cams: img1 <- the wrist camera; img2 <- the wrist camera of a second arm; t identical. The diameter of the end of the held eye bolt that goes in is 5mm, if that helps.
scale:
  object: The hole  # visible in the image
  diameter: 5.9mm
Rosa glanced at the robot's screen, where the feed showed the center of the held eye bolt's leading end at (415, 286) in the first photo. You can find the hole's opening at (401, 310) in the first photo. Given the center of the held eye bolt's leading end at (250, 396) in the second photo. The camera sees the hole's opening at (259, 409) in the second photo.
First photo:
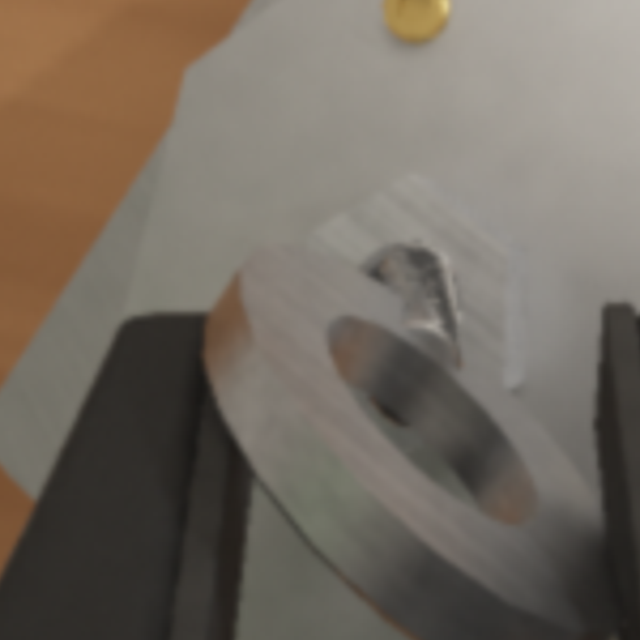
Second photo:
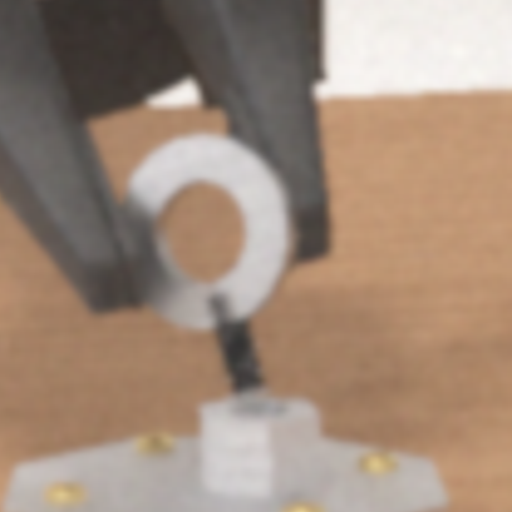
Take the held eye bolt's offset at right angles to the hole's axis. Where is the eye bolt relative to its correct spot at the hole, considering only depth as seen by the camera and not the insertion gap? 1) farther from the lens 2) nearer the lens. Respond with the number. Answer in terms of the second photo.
2
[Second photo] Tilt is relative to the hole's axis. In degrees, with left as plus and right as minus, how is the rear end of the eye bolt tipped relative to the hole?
+15°
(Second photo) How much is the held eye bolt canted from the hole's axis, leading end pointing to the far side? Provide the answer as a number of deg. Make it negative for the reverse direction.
-16
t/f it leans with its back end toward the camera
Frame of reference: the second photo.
false
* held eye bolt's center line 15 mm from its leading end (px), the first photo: (413, 403)
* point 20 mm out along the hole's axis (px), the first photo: (309, 322)
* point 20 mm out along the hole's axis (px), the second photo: (257, 233)
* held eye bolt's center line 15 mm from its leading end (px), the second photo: (216, 267)
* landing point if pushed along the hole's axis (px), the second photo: (250, 412)
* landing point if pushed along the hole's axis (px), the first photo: (422, 285)
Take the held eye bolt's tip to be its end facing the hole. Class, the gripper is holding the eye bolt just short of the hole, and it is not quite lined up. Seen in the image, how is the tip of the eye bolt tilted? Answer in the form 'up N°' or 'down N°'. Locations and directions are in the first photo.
up 18°
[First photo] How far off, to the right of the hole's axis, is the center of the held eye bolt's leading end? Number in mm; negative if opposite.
1
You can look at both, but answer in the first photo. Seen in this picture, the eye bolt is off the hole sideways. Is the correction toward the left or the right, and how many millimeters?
Toward the left, 1 mm
